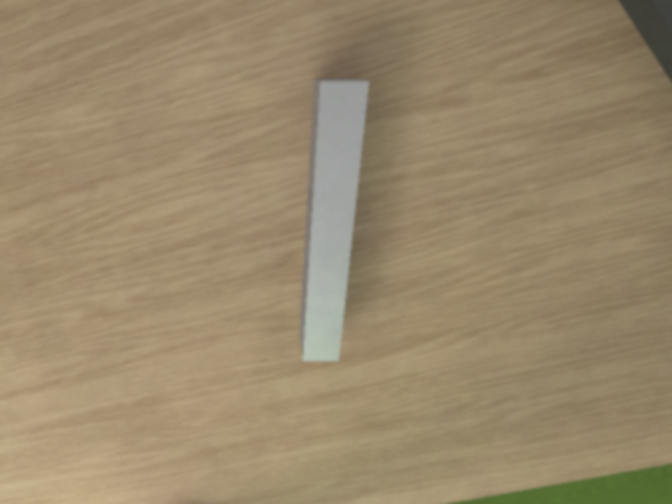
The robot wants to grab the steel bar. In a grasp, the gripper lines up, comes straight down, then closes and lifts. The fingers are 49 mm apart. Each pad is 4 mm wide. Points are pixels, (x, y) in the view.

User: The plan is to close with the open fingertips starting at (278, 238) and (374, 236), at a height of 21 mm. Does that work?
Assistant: Yes.
